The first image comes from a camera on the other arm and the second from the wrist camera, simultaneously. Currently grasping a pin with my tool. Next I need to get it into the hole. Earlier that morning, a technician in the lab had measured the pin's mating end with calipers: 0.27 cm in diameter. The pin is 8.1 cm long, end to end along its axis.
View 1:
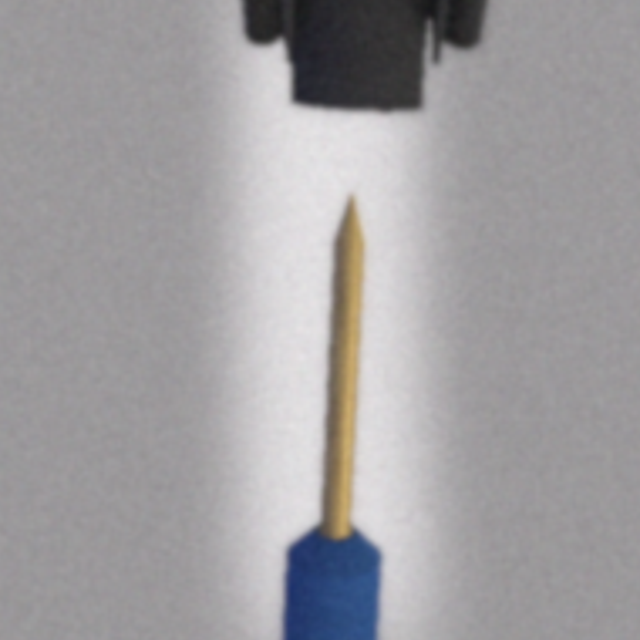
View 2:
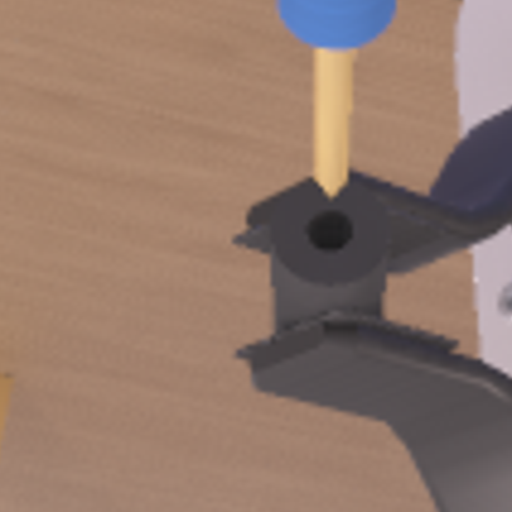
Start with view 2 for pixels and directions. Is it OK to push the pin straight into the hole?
Yes. It's lined up and straight, so guide it straight in.
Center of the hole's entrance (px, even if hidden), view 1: [356, 105]
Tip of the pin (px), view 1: [351, 192]
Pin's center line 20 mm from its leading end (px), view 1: [339, 438]
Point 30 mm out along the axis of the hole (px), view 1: [337, 477]
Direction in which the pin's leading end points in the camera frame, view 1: [0.05, -0.99, -0.15]
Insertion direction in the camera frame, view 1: [0.05, -0.99, -0.15]
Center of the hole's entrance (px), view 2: [330, 230]
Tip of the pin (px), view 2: [331, 195]
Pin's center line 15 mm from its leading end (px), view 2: [333, 106]
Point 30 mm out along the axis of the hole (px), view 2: [335, 49]
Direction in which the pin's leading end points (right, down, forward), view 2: [-0.01, 0.52, 0.85]
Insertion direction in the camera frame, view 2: [-0.01, 0.52, 0.85]
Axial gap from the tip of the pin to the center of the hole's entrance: 7 mm
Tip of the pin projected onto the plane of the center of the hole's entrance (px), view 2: [330, 230]
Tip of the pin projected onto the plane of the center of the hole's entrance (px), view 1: [356, 105]

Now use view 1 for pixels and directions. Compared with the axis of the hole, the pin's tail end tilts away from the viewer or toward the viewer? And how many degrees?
0°

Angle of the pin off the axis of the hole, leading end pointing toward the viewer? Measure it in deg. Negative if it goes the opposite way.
0
